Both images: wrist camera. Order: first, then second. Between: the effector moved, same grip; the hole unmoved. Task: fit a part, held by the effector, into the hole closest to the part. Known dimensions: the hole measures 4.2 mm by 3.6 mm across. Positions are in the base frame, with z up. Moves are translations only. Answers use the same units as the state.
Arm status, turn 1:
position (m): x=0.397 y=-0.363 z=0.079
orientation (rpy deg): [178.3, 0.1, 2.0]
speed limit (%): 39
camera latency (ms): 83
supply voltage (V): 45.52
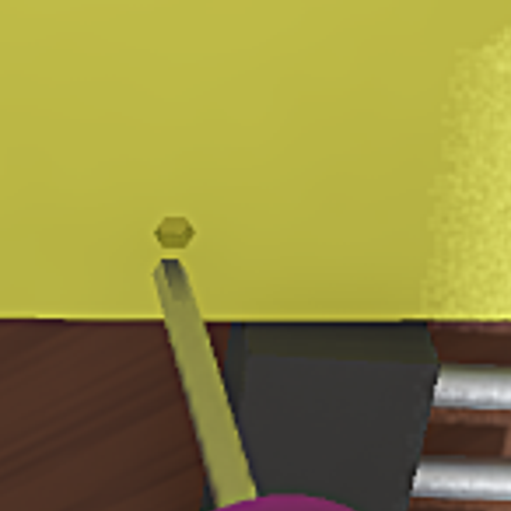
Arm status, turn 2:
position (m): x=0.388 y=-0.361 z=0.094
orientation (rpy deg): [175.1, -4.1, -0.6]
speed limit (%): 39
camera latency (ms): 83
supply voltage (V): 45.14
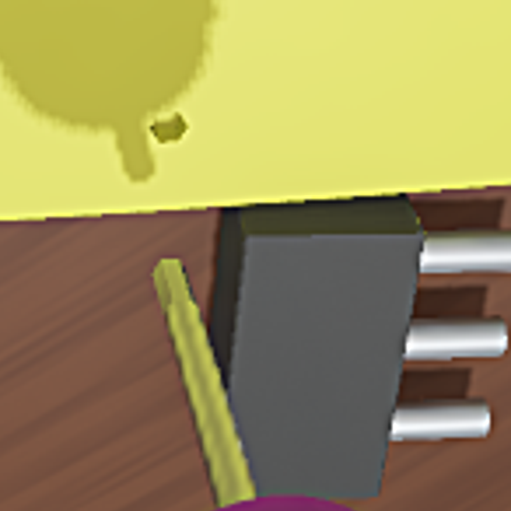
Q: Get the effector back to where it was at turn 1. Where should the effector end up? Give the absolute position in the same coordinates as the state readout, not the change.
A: x=0.397 y=-0.363 z=0.079
